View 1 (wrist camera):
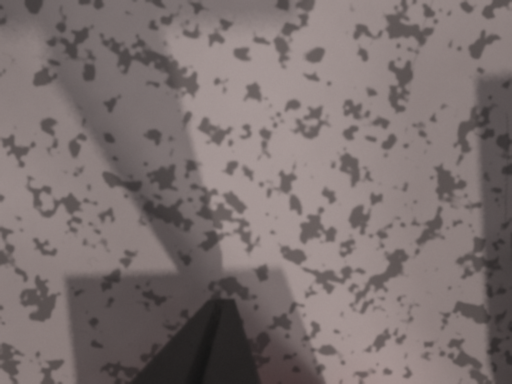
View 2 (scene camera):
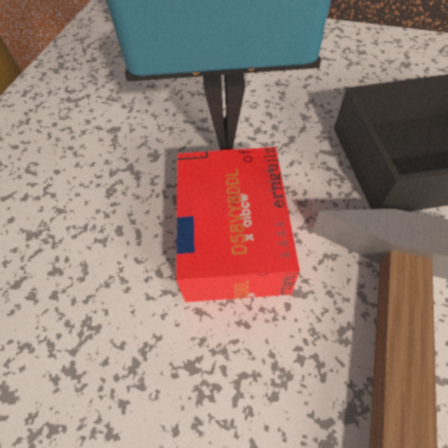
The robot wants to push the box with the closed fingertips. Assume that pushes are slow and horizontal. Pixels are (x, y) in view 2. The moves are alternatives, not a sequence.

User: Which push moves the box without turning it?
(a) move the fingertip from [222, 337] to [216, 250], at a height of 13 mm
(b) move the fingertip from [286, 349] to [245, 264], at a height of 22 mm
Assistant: (b)
